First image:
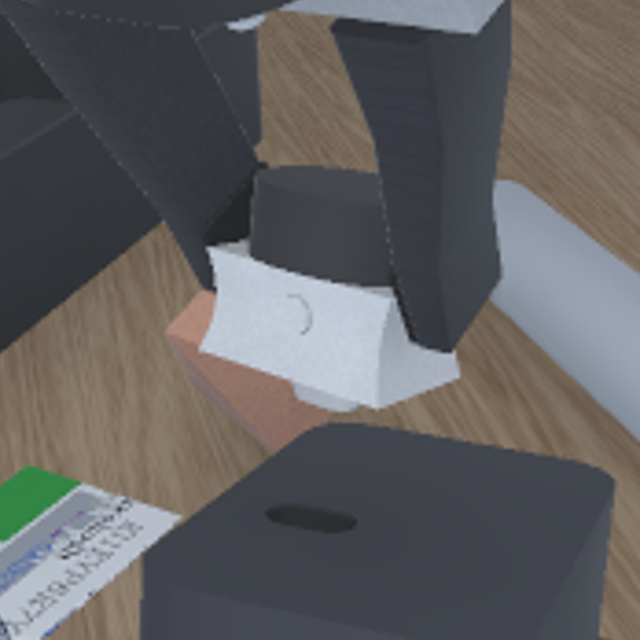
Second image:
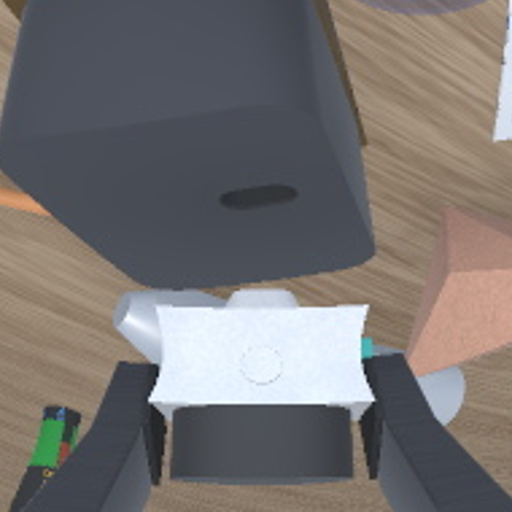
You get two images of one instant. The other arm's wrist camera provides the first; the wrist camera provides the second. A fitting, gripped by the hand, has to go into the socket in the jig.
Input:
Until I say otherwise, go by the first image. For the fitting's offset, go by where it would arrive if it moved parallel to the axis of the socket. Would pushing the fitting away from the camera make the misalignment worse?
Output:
Yes
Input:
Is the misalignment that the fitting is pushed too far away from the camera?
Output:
Yes
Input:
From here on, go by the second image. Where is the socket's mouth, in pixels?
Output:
(258, 197)
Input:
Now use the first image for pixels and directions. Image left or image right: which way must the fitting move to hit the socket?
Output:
Image left
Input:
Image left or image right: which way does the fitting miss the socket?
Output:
Image right
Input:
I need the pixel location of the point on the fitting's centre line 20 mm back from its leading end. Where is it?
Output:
(339, 281)
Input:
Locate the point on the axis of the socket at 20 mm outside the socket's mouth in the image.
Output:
(319, 401)
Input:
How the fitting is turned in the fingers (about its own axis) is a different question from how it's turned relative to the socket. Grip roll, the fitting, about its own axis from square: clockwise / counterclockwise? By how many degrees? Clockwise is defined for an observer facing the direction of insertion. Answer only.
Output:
0°
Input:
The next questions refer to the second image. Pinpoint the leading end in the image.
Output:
(262, 294)
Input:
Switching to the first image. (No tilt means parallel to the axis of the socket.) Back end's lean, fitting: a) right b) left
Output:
a
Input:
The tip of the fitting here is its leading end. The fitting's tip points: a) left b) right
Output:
a
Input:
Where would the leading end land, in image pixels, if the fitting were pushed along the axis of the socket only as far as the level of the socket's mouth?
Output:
(318, 515)
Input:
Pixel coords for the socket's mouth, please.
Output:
(311, 517)
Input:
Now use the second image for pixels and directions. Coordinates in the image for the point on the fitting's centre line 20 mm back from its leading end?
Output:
(262, 397)
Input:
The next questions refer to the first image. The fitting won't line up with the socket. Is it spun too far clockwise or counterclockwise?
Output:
It's spun 15° too far clockwise.
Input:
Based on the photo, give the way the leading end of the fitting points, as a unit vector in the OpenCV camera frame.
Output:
[-0.12, 0.96, 0.24]
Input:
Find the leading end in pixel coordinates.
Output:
(326, 400)
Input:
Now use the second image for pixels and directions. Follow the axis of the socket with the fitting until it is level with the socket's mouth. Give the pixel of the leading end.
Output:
(257, 201)
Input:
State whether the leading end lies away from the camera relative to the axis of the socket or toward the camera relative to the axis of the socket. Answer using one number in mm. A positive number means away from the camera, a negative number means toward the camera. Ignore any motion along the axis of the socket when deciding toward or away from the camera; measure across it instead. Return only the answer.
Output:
+1.6
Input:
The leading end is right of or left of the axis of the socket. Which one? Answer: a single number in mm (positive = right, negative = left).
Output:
-0.2
